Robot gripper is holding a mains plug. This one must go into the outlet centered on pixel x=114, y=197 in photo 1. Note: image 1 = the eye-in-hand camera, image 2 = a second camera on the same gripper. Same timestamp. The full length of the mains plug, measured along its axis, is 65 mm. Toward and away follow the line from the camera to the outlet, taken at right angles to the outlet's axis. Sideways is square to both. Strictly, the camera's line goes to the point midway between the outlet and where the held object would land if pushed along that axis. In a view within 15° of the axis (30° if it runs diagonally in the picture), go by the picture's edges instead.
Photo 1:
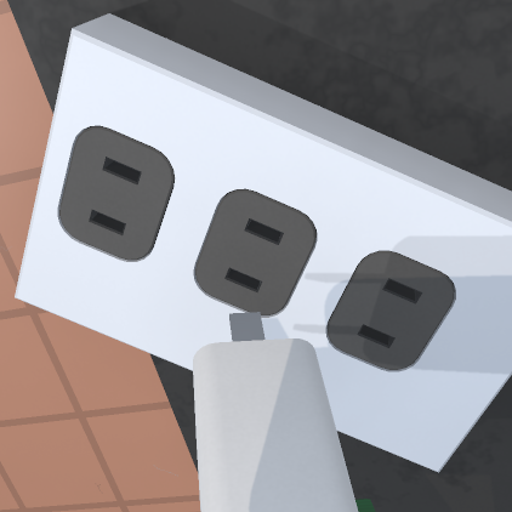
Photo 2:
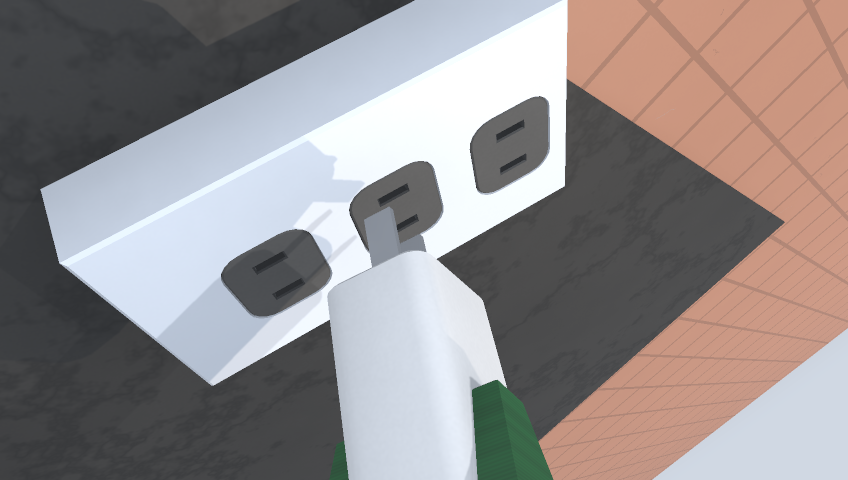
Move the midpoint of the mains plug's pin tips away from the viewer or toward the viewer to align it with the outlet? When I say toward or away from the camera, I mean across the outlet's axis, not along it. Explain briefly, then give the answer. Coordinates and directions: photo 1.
Photo 1: tip at (244, 338), outlet at (114, 197)
Photo 2: tip at (394, 227), outlet at (511, 148)
Let g be the gap along the axis, d the offset away from photo 1's camera, and s the offset to the right in photo 1
s ≈ 38.4 mm
In photo 1 it looks 2.9 mm out along the axis: 0.49 g + 0.84 d - 0.22 s = 2.9
In photo 2 it looks -4.0 mm out along the axis: 0.83 g - 0.48 d - 0.29 s = -4.0
Solving: g = 12.3 mm, d = 6.4 mm
Answer: toward

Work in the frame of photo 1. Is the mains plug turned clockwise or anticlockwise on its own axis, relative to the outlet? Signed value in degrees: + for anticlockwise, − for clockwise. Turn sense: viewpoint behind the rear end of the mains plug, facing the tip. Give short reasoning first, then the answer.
Across its tip, its midline runs from (229, 339) to (259, 337)
Matched to the outlet, that would run from (230, 335) to (258, 341)
So it's rolled about 19° anticlockwise
Answer: 19

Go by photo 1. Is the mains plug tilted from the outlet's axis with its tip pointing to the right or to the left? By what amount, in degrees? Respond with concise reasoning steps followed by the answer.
Tip at (244, 338)
30 mm back along its center line: (260, 445)
If it were straight, that would be at (212, 428)
The difference has a component of 51.0 px to the right
At about 5.56 px/mm, that's 51.0 / 5.56 = 9.2 mm
Its rear end leans asin(9.2 / 30) = 18° that way, so its tip points to the left
Answer: left, 18 degrees

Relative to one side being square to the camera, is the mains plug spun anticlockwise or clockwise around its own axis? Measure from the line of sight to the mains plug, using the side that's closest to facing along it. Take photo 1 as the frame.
clockwise
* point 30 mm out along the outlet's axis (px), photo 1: (57, 257)
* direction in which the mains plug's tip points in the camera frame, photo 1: [-0.12, -0.63, 0.77]
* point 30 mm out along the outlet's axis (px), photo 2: (585, 232)
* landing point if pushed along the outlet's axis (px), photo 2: (369, 189)
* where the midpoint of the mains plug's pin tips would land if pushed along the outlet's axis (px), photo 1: (254, 309)
